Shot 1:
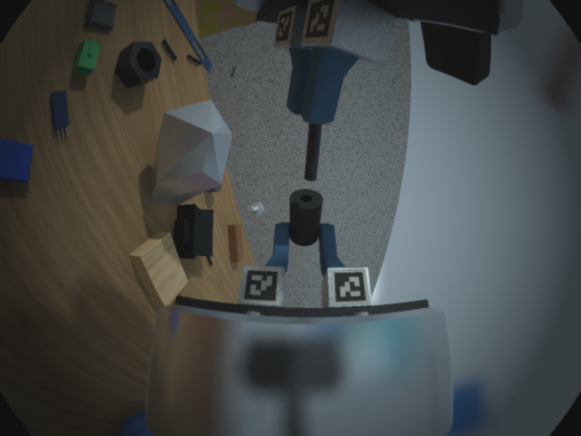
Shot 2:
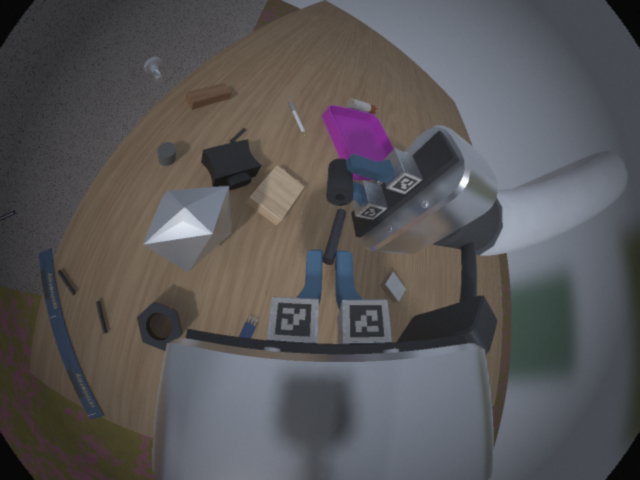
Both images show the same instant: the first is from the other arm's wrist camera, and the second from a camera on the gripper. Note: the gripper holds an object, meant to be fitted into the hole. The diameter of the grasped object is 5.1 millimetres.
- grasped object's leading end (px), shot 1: [310, 178]
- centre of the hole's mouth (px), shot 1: [306, 198]
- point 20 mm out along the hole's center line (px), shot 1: [308, 157]
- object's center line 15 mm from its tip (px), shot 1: [313, 143]
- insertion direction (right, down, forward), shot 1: [0.00, 0.74, 0.67]
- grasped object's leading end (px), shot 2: [341, 212]
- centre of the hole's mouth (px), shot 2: [339, 197]
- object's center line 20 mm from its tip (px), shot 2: [333, 242]
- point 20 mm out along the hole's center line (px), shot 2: [338, 228]
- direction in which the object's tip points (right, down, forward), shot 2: [0.25, -0.76, 0.60]
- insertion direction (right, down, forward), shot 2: [0.07, -0.87, 0.49]
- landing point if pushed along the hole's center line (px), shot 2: [341, 196]
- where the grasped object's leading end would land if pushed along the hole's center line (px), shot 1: [308, 199]
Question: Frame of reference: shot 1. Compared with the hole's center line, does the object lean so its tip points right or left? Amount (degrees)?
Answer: 2 degrees left
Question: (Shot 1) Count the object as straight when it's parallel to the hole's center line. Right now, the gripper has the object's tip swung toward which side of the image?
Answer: Left
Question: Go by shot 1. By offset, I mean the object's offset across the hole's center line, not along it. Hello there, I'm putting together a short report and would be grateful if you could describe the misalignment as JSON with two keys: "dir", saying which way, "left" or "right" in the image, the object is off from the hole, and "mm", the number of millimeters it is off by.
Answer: {"dir": "right", "mm": 1.2}
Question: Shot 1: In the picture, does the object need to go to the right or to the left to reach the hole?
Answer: It needs to go to the left.
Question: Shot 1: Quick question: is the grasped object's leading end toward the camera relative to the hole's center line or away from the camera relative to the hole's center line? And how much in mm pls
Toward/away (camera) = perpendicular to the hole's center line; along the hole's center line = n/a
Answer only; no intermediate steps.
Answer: 0.6 mm toward
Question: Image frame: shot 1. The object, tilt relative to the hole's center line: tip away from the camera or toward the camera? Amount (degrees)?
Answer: 13 degrees toward
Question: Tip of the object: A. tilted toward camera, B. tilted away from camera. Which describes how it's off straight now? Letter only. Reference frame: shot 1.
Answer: A
